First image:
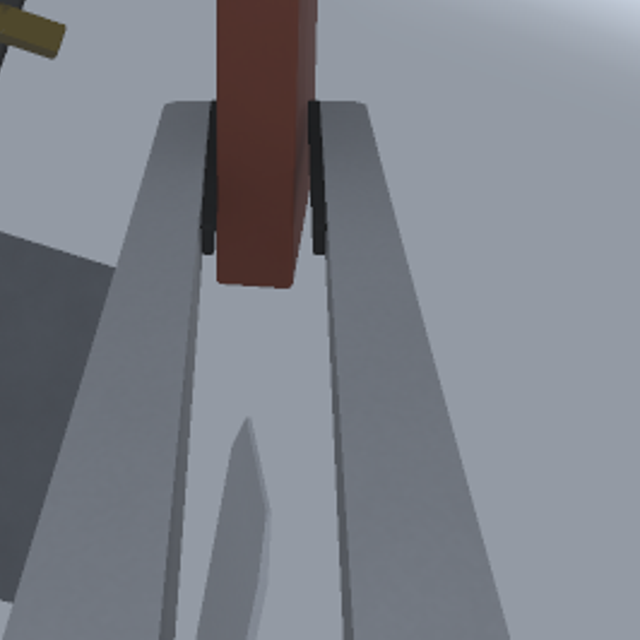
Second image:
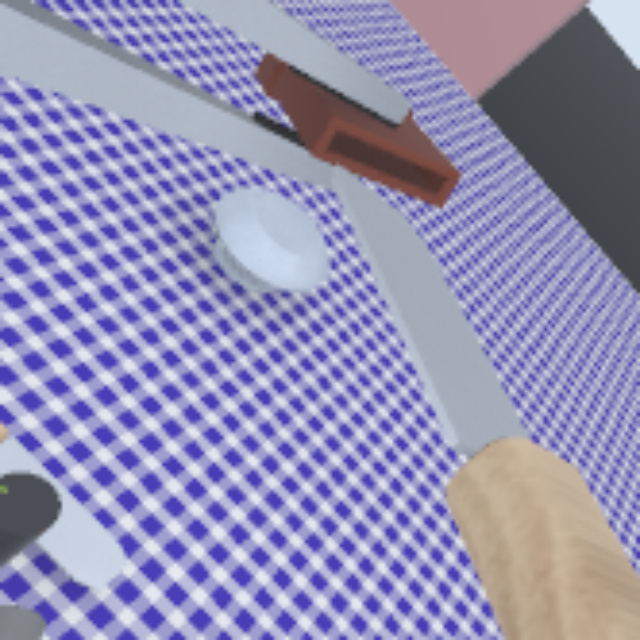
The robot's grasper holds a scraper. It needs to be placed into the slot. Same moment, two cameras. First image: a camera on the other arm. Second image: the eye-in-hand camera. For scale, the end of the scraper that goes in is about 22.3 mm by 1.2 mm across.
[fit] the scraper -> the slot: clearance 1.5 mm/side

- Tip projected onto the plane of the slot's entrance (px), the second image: (333, 138)
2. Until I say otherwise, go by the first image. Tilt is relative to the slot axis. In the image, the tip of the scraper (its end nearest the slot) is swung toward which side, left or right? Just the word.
right
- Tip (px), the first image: (258, 463)
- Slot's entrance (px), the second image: (390, 165)
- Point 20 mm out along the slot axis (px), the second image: (420, 204)
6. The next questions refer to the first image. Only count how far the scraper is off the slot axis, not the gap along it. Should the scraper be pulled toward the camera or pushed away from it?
pushed
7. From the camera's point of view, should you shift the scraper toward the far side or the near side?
The far side
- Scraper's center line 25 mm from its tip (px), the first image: (230, 603)
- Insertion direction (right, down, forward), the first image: [0.02, -0.95, -0.32]
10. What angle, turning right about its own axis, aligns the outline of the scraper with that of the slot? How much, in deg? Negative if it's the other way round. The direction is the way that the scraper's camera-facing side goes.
-16.6
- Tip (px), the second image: (369, 190)
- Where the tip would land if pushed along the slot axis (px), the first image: (261, 278)
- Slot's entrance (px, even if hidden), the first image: (268, 226)
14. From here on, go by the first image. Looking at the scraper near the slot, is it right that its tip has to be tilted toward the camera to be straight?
No
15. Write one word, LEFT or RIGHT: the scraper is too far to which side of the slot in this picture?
LEFT
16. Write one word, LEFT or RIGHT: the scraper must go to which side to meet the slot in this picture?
RIGHT
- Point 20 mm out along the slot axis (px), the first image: (265, 360)
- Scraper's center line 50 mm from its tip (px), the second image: (465, 383)
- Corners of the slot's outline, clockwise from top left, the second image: (338, 132), (448, 179), (438, 196), (327, 150)
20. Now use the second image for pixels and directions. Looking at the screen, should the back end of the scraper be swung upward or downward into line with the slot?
upward
